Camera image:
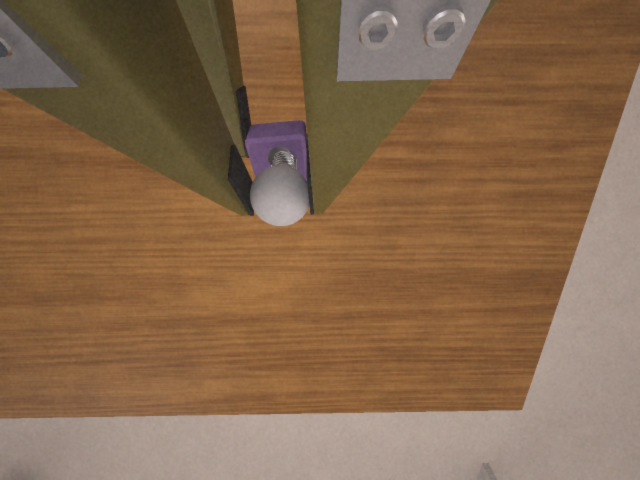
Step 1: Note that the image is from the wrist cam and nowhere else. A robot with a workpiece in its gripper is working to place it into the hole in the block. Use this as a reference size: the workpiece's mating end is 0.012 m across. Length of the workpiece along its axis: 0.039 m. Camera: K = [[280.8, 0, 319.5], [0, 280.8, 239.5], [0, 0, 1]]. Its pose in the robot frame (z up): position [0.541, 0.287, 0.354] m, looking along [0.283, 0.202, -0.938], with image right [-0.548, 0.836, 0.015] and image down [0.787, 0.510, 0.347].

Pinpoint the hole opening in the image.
(280,158)

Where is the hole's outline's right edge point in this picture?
(293,160)

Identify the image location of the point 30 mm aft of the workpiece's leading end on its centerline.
(280,200)

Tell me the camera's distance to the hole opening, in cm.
14.5 cm

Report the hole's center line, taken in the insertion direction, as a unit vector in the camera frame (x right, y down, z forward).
[-0.01, -0.74, 0.67]

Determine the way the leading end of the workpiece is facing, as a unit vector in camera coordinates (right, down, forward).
[-0.01, -0.74, 0.67]

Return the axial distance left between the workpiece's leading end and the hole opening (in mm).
2.5 mm

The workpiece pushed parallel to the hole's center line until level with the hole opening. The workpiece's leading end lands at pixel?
(285,158)

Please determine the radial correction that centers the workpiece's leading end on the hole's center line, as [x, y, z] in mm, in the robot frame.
[1.4, -1.8, -0.1]

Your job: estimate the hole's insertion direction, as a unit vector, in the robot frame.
[-0.39, -0.25, -0.89]

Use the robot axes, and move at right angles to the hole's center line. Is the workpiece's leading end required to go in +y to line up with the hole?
No

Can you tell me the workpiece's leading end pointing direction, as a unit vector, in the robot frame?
[-0.39, -0.25, -0.89]
